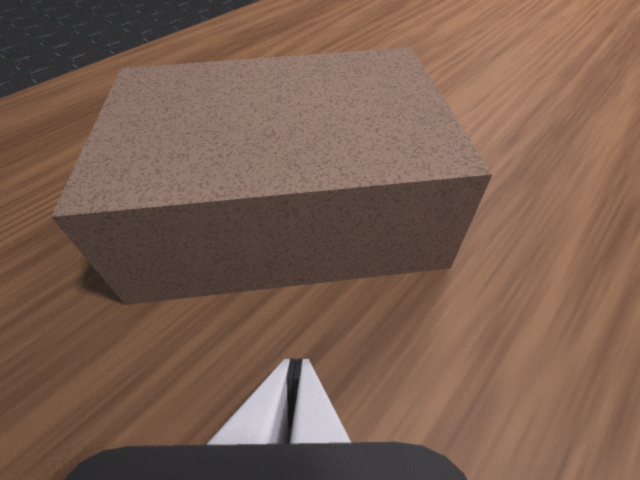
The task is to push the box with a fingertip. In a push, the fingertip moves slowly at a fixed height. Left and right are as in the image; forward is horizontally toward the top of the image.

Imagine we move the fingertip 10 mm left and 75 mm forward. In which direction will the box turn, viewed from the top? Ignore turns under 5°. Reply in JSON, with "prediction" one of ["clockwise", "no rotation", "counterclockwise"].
{"prediction": "no rotation"}

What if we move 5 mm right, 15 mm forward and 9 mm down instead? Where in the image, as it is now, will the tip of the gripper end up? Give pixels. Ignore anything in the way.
(312, 353)

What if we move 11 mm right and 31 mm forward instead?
(325, 306)
